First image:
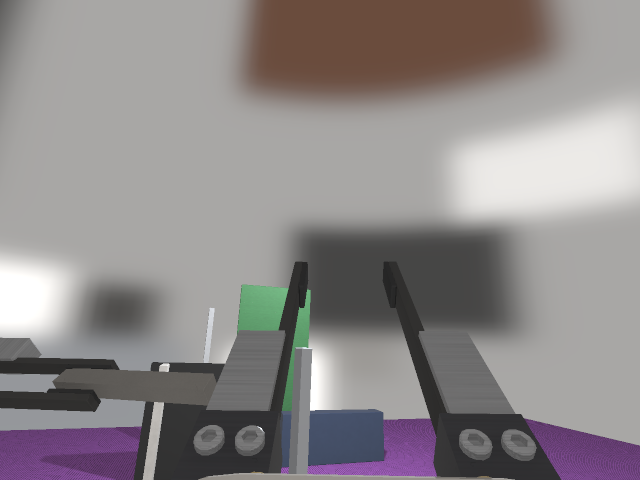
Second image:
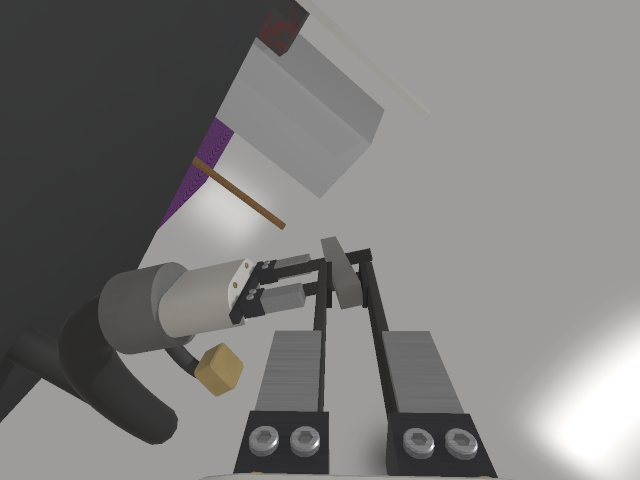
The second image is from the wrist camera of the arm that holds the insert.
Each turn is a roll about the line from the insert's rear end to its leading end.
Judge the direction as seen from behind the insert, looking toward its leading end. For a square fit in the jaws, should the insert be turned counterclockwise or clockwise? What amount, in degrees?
10.7° clockwise

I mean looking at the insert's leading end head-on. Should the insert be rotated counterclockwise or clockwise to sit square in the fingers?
Counterclockwise
